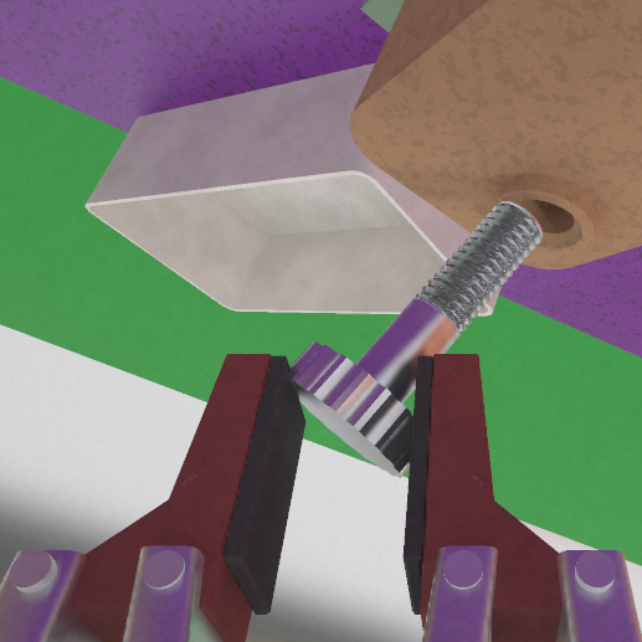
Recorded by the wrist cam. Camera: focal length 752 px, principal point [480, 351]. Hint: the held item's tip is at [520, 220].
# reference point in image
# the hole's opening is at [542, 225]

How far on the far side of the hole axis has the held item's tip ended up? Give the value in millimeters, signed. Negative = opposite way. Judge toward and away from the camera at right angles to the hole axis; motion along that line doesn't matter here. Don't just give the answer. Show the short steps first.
Leading end at [520, 220], hole at [542, 225]
Gap along the axis ≈ 3.6 mm
Pushed straight in, it lands at [526, 203]
Its miss has a component of 16.0 px nearer to the camera
Scale that way ≈ 3.12 px/mm
Offset = 16.0 / 3.12 = 5.1 mm
So: -5.1
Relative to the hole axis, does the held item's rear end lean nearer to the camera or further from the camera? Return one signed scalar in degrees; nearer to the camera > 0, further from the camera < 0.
-3
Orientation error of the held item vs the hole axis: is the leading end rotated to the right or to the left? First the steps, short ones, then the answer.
Leading end at [520, 220]
30 mm back along its center line: [410, 347]
If it were straight, that would be at [469, 375]
The difference has a component of 65.4 px to the left
At about 6.29 px/mm, that's 65.4 / 6.29 = 10.4 mm
Its rear end leans asin(10.4 / 30) = 20° that way, so its leading end points to the right
So: right
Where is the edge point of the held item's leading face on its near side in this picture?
[524, 206]
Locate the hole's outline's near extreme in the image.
[547, 209]
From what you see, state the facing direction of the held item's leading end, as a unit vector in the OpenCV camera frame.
[0.61, -0.73, 0.30]
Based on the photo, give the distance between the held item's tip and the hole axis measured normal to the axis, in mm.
6.4 mm
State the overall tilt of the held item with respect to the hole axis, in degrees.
20 degrees
